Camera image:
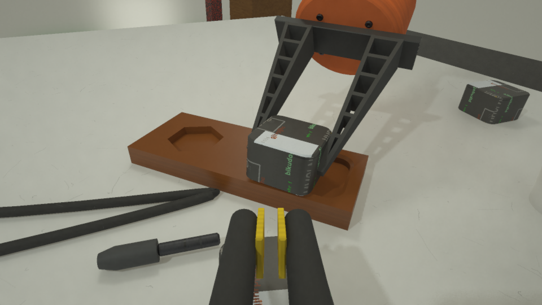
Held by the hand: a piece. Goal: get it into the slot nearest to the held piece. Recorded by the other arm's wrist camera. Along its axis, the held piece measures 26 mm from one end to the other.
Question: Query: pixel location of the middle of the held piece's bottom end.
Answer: (286, 170)

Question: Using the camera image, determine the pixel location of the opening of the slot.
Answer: (311, 167)

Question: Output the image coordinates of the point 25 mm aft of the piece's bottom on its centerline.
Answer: (291, 135)

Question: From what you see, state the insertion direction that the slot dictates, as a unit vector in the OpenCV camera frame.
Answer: [-0.03, 0.84, 0.54]

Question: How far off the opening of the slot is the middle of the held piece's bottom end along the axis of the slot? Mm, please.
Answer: 1.6 mm

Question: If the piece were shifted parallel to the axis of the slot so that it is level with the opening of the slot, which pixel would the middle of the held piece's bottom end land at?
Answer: (286, 173)

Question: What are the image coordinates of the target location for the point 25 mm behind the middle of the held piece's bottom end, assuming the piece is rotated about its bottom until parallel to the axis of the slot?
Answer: (289, 135)

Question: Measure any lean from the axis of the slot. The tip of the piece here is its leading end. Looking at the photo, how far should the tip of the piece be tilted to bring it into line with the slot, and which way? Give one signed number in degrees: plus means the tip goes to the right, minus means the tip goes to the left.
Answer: 2°

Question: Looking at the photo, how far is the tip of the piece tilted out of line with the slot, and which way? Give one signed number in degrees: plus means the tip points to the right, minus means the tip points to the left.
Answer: -2°

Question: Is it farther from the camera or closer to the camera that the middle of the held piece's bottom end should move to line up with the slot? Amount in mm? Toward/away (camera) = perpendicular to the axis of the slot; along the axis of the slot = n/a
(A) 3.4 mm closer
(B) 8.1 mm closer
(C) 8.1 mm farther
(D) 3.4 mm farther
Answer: C

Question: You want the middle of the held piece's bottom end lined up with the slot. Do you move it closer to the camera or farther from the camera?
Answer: farther

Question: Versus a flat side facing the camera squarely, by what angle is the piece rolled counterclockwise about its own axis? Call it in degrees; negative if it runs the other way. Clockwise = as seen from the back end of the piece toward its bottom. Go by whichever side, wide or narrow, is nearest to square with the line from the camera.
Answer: -18

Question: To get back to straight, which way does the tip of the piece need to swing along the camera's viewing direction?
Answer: Away from the camera

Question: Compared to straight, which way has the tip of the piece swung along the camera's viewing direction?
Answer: Toward the camera

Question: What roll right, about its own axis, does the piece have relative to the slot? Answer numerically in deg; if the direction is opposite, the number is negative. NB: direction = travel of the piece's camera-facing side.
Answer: -2

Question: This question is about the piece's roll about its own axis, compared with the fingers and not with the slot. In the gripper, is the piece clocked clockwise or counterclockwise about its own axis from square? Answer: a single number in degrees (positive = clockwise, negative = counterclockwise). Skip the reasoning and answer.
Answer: -2
